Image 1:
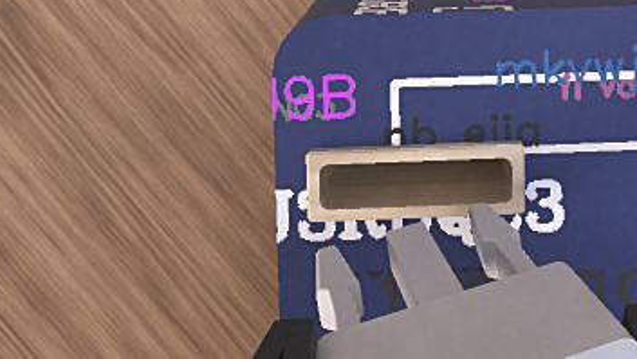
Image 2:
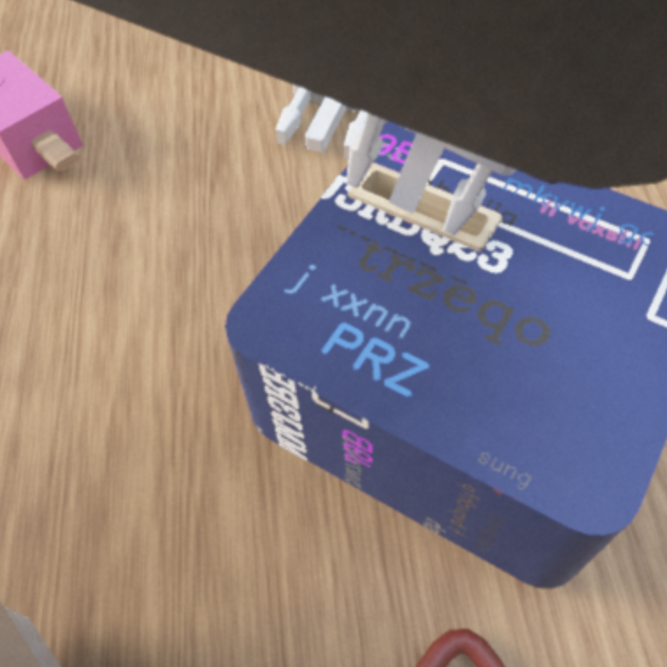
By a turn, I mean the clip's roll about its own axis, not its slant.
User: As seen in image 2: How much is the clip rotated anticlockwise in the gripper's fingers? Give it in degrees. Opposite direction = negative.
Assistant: +7.7
